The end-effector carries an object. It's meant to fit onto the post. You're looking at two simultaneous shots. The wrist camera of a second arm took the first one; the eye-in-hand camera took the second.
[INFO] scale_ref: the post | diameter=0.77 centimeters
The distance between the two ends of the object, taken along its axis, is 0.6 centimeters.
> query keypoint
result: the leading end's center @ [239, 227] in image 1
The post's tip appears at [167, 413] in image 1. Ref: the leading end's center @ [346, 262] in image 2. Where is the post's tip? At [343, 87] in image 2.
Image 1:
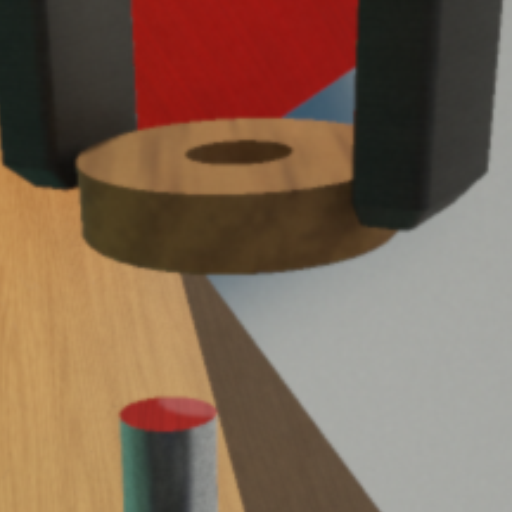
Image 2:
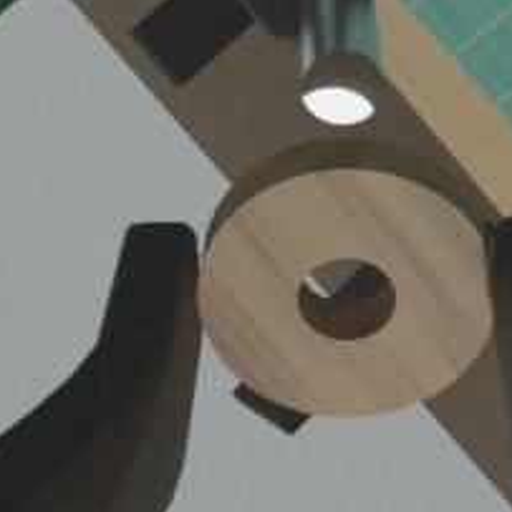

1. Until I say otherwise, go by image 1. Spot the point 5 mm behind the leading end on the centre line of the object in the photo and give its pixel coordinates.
[239, 163]

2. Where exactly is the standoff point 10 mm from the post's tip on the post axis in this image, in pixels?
[164, 287]

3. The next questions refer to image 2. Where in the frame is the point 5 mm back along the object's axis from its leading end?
[346, 294]

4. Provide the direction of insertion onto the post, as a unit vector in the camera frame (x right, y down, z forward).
[0.00, -0.52, 0.85]

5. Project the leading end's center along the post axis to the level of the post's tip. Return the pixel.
[342, 187]

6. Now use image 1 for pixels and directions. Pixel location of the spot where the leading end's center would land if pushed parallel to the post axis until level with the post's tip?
[239, 373]

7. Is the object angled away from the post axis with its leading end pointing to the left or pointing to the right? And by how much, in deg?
Right, 1°

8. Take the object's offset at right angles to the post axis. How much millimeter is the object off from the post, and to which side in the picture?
5.9 mm to the right

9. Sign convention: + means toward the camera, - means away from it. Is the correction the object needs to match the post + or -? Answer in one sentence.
The correction is +.

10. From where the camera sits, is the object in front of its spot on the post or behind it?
behind
